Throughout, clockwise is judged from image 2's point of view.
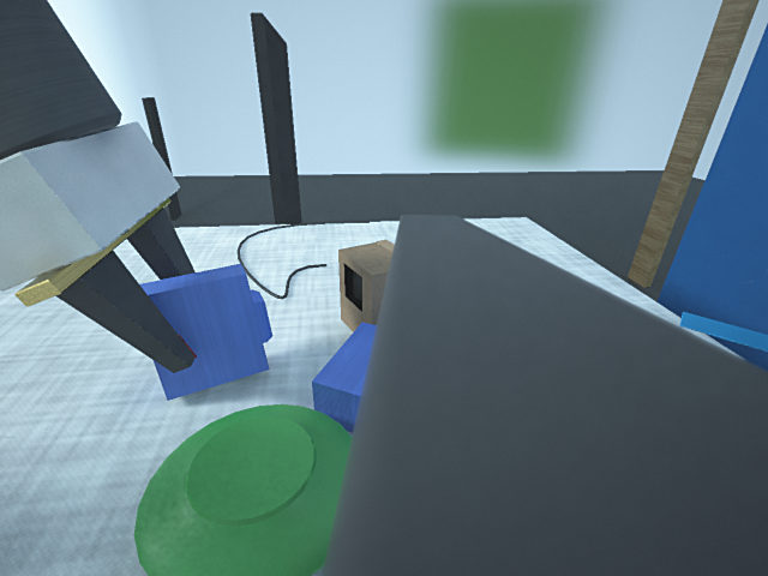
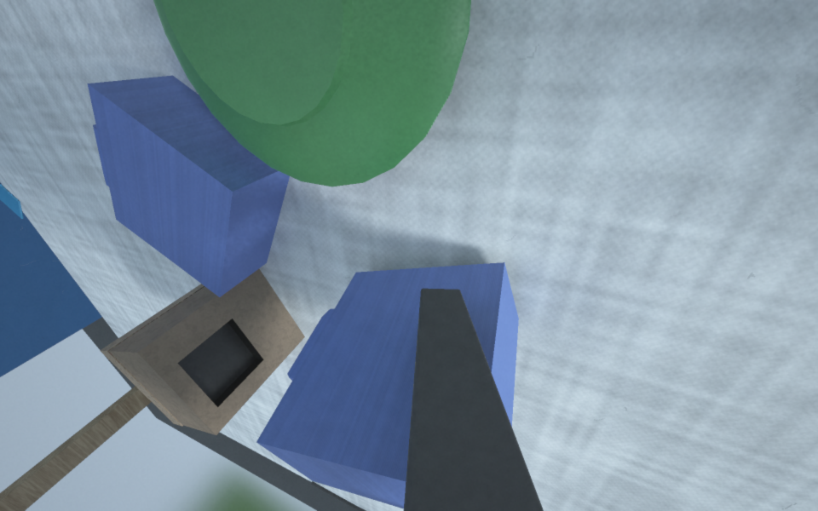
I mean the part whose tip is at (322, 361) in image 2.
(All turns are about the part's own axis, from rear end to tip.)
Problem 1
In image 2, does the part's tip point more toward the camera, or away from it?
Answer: away
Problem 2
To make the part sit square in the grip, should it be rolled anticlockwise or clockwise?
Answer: clockwise
